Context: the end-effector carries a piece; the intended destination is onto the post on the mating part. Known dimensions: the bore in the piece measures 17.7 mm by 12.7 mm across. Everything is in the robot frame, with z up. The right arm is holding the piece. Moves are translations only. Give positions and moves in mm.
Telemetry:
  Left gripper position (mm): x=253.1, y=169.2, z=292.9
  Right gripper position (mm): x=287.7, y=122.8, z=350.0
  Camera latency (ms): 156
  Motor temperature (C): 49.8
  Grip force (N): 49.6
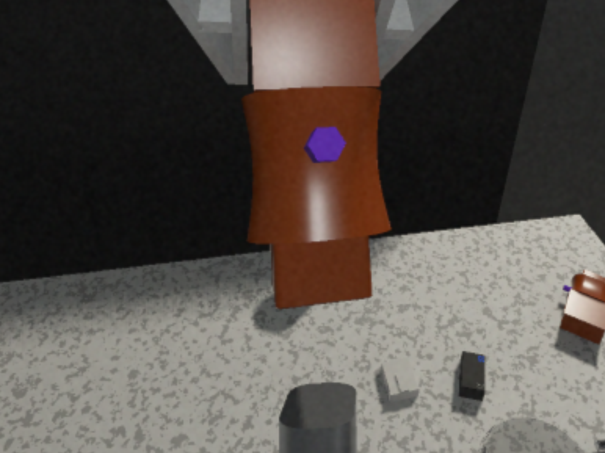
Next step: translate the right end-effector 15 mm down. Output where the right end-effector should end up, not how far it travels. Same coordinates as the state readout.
x=287.7, y=122.8, z=335.0
